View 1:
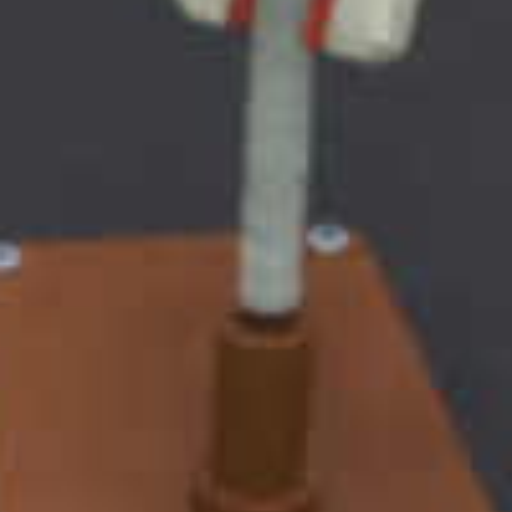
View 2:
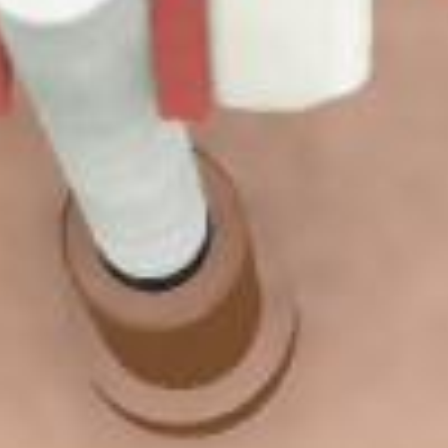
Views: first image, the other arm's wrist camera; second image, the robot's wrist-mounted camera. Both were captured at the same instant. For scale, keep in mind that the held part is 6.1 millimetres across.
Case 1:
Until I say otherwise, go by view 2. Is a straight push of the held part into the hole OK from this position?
Yes. It's lined up and straight, so guide it straight in.
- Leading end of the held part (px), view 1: (268, 304)
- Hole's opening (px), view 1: (266, 319)
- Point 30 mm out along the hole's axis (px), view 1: (282, 56)
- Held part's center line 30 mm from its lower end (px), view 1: (283, 40)
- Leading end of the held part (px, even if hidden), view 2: (151, 223)
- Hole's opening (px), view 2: (152, 232)
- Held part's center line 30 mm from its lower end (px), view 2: (89, 53)
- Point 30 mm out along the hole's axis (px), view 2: (93, 67)
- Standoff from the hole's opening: 2 mm
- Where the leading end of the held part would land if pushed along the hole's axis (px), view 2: (153, 231)
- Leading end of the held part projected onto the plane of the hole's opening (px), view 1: (267, 319)
